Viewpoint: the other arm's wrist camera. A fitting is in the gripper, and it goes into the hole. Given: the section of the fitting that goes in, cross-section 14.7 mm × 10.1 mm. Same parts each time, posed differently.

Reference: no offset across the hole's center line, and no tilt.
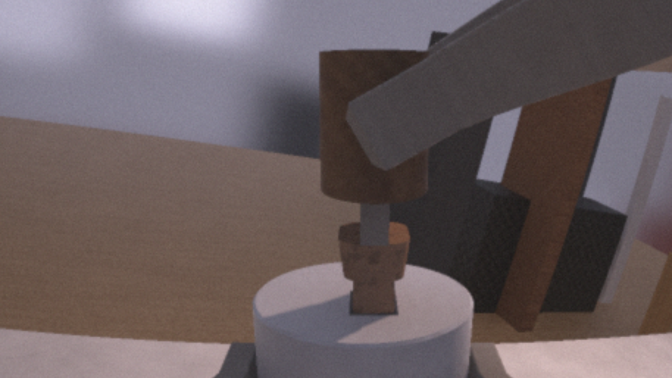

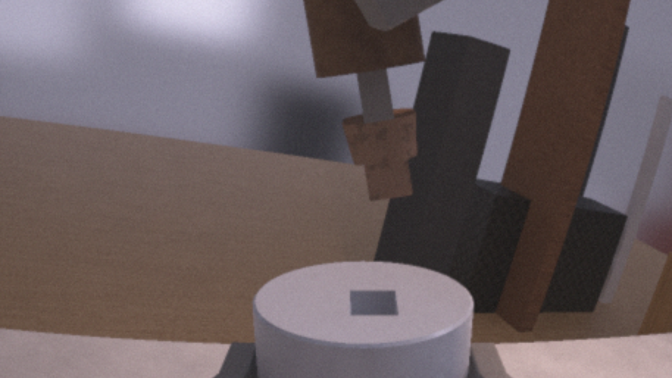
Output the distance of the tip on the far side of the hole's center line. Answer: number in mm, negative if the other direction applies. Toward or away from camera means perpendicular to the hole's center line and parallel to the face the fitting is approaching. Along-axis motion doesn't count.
0
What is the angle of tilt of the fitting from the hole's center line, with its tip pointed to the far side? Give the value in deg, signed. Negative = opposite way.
1.9
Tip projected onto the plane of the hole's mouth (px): (388, 302)

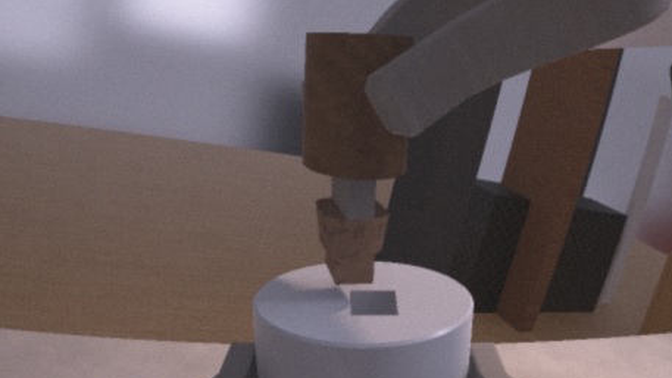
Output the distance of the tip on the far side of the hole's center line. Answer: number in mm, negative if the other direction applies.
8
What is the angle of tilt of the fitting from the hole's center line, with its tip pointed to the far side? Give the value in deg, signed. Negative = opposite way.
2.2
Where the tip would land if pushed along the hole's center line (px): (348, 290)

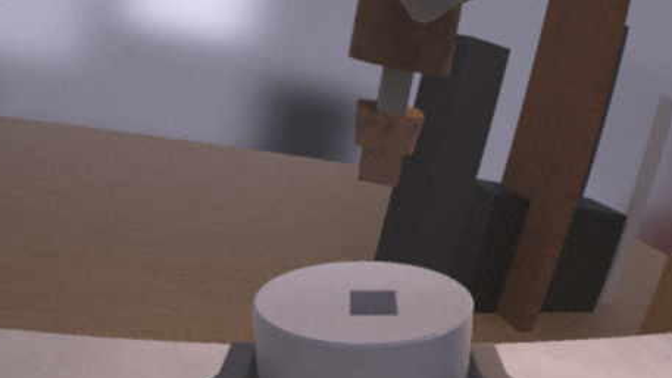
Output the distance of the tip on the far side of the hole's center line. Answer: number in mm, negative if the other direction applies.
13
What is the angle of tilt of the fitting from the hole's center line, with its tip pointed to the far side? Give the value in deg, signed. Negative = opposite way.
4.4
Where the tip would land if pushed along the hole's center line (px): (376, 284)

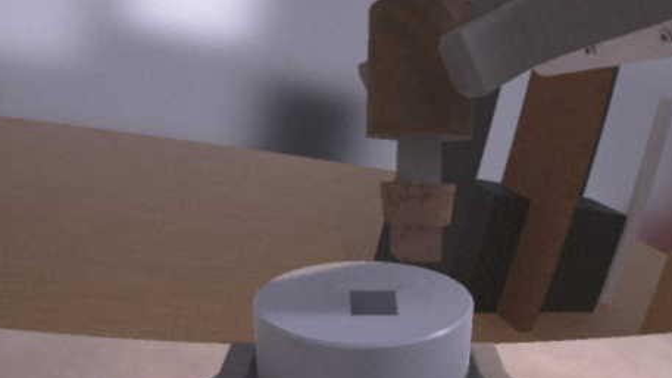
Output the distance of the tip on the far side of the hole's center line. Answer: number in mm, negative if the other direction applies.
1
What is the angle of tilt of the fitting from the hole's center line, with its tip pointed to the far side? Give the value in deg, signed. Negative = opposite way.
-9.9
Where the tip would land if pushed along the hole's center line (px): (413, 302)

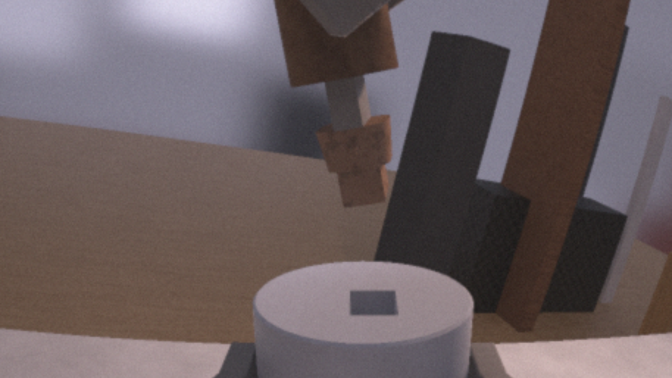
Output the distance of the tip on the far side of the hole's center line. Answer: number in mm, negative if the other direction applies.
1
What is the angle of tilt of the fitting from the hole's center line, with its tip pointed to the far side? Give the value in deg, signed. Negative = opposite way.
0.9
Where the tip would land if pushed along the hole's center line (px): (367, 301)

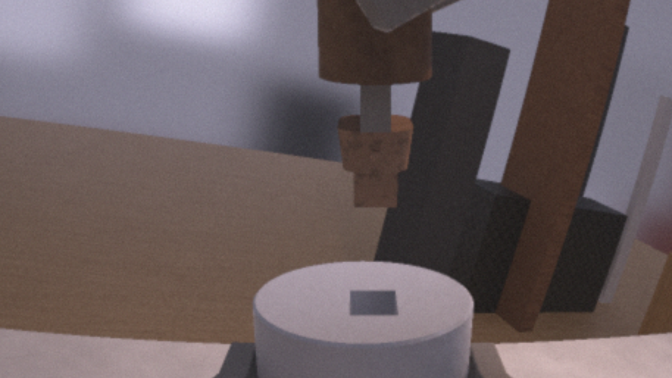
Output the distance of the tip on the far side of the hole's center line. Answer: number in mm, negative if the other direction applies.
0
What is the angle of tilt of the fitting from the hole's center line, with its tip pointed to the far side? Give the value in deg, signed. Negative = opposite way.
6.5
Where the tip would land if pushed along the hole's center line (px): (374, 302)

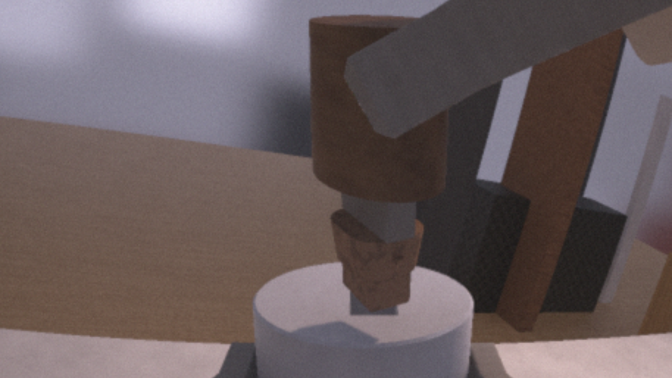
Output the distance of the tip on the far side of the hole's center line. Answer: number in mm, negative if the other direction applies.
-11
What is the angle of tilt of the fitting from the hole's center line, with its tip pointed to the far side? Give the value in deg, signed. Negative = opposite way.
9.0
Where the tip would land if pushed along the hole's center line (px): (374, 319)
